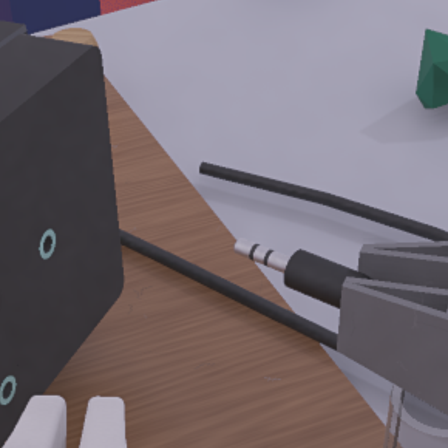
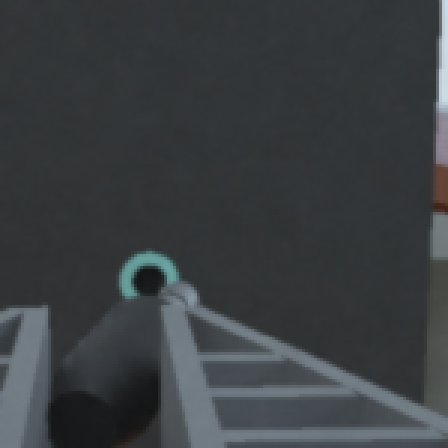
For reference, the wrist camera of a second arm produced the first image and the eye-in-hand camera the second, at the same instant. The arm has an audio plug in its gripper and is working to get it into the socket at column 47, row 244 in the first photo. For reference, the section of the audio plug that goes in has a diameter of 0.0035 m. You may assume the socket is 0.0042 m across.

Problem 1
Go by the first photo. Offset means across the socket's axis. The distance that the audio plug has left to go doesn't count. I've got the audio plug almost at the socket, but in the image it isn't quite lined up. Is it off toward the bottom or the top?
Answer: top
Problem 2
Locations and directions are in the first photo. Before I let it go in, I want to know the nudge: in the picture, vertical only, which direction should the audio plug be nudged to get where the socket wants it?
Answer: Down
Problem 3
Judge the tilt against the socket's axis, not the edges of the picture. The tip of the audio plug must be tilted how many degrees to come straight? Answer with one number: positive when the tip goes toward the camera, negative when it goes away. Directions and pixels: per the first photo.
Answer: +11.3°
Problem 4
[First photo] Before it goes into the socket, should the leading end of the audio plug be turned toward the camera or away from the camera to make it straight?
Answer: toward
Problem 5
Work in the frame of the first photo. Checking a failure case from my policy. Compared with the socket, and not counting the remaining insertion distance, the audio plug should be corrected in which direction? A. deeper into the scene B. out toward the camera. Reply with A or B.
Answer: A
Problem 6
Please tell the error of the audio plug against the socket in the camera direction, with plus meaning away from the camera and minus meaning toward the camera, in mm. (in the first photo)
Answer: -5.2 mm
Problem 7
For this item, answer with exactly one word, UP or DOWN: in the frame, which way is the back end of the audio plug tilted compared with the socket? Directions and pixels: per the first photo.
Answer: DOWN
